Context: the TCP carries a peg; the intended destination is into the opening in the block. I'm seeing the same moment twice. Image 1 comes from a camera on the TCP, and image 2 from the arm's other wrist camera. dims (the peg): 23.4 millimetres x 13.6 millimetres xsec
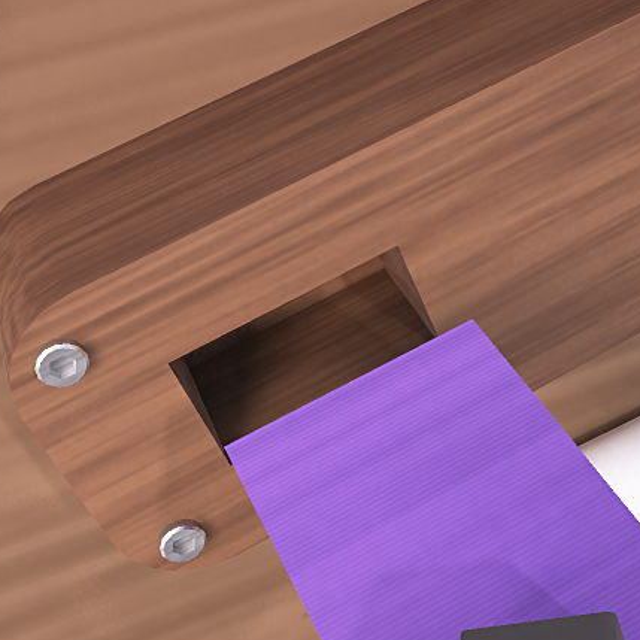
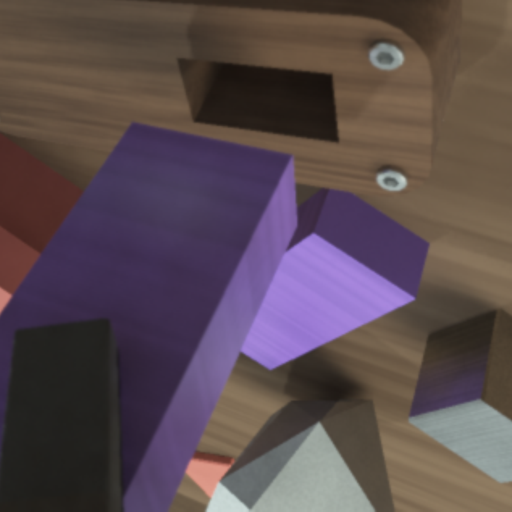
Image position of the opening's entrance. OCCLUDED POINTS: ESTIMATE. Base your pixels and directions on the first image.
(313, 356)
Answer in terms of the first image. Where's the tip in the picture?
(375, 435)
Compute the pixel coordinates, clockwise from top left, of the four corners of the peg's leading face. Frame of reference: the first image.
(224, 446), (472, 318), (508, 424), (279, 549)
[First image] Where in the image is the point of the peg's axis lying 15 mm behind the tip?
(443, 541)
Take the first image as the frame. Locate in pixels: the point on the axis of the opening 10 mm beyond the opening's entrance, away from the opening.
(344, 411)
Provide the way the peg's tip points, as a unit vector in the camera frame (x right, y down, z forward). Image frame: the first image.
[-0.49, -0.50, 0.71]
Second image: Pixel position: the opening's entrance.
(257, 99)
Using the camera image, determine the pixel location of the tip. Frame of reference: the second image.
(214, 173)
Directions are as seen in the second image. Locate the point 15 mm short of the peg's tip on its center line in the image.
(169, 252)
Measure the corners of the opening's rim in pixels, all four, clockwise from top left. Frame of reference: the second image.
(176, 57), (332, 73), (339, 143), (193, 122)
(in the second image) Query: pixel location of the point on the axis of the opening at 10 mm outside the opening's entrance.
(235, 147)
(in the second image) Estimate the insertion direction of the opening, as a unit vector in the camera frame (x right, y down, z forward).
[0.42, -0.69, 0.59]
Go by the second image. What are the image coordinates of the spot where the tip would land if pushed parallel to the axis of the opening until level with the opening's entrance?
(249, 99)
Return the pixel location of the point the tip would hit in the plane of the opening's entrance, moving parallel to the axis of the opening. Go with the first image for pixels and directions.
(324, 350)
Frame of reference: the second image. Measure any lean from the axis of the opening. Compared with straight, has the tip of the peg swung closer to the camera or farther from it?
farther
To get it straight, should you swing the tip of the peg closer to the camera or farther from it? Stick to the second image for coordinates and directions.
closer
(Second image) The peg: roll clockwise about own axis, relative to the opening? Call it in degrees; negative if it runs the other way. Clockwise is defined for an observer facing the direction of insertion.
2
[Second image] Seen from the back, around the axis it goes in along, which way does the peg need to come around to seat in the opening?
Counterclockwise
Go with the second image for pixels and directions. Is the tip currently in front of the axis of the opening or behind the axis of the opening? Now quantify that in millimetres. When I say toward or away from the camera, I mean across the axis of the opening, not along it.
Behind, 1 mm
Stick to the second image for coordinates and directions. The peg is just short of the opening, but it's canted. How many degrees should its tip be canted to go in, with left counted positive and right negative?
+3°
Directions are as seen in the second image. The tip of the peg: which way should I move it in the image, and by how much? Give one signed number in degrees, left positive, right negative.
3°
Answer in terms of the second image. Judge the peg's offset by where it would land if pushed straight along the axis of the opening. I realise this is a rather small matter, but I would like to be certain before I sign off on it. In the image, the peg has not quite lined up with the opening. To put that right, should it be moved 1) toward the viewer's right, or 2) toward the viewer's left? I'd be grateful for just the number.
1
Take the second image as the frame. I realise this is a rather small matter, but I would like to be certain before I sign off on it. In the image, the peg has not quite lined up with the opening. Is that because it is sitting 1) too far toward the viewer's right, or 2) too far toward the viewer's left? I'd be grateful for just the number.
2
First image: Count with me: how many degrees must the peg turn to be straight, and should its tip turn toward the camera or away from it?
4 degrees, away from the camera.
